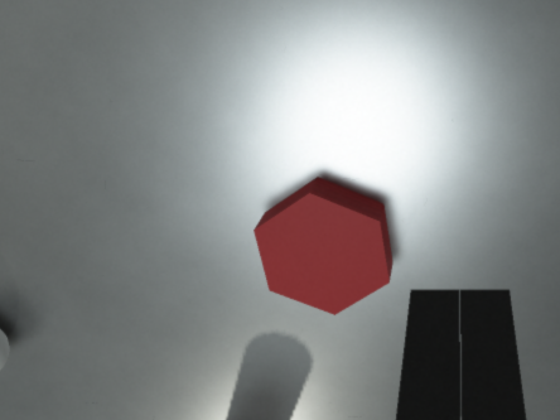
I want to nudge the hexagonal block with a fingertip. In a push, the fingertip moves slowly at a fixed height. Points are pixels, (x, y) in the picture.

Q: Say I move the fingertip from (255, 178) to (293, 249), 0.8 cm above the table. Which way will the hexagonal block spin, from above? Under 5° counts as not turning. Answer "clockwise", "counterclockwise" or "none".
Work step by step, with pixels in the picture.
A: In the picture, it goes mostly down.
The center of mass is at (326, 247).
The push's line passes left of the center of mass.
Pushing down, left of the center of mass, turns it counterclockwise.
Answer: counterclockwise
